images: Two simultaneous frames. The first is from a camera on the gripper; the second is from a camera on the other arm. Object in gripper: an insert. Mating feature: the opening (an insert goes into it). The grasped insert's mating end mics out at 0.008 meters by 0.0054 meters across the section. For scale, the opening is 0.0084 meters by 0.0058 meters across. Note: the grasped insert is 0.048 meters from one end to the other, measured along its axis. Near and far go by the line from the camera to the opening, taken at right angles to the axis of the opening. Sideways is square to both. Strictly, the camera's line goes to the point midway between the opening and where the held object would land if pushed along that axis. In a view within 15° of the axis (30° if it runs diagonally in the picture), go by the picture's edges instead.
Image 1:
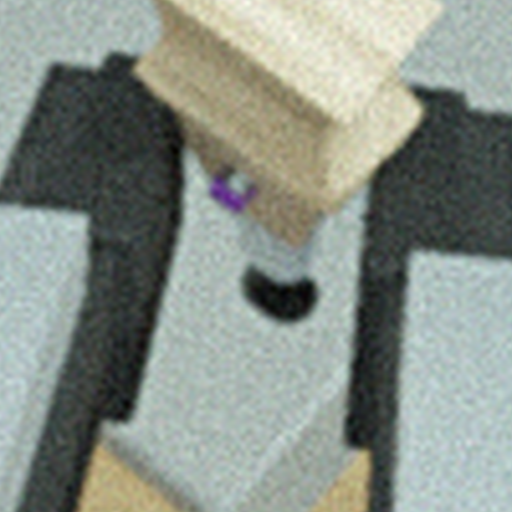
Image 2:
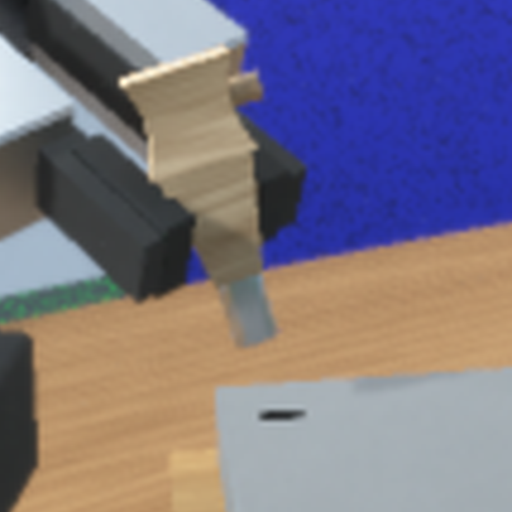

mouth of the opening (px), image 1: (279, 289)
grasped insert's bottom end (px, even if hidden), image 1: (275, 245)
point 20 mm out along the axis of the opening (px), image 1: (230, 186)
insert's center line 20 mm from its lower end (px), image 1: (276, 156)
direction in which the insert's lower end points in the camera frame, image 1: [-0.05, 0.39, 0.92]
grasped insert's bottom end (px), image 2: (257, 339)
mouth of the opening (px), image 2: (281, 415)
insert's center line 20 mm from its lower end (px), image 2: (222, 229)
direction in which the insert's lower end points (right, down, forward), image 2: [0.24, 0.89, 0.40]
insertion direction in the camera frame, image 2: [0.01, 0.95, 0.32]
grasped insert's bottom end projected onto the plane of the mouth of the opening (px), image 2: (260, 416)
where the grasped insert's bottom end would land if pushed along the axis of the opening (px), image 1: (306, 312)
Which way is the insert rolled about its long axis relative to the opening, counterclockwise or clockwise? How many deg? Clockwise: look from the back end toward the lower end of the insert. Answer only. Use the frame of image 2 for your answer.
3° counterclockwise
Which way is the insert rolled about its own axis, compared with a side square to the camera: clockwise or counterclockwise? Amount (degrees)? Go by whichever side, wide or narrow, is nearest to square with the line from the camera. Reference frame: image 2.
Unclear from this view: somewhere between 33° clockwise and 15° counterclockwise. I'd look again from closer, or from another side.
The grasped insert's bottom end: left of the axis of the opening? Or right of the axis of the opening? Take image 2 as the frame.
left
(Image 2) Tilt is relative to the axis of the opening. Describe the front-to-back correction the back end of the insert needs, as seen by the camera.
Leaning away from the camera
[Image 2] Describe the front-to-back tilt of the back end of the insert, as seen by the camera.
Leaning toward the camera
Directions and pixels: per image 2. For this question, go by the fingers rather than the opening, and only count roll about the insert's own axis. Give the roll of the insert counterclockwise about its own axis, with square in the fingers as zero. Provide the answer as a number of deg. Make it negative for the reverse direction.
-32
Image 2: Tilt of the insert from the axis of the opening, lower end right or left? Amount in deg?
14° right
